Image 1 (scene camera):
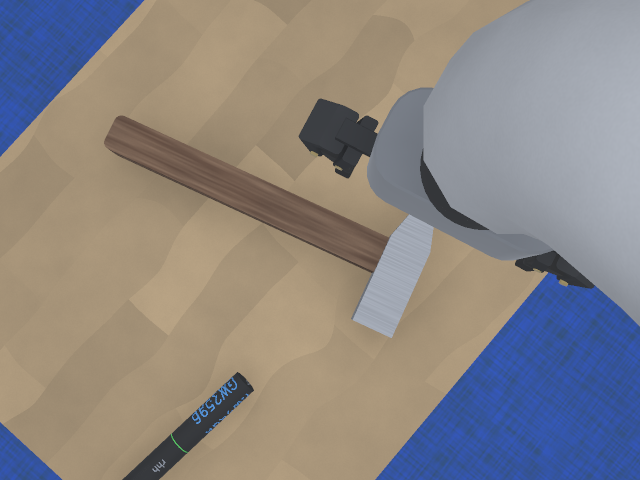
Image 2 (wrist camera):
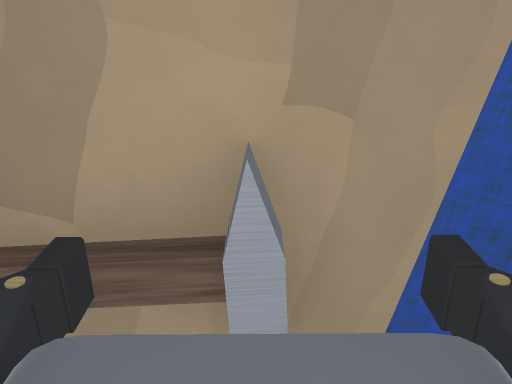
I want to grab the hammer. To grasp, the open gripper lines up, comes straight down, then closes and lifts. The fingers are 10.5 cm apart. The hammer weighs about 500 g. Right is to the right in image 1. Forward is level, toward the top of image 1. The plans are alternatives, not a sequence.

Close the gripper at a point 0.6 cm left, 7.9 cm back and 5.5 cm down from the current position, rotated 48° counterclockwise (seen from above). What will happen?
A finger catches its edge, and pushes it aside.

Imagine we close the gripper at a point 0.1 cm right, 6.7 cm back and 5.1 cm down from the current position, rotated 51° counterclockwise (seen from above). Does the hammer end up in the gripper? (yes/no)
no
